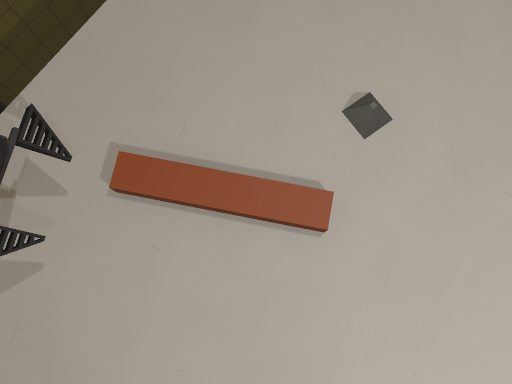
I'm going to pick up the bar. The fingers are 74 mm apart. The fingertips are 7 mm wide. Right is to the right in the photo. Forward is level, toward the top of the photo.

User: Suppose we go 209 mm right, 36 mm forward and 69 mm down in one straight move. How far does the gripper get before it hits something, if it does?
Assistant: About 194 mm
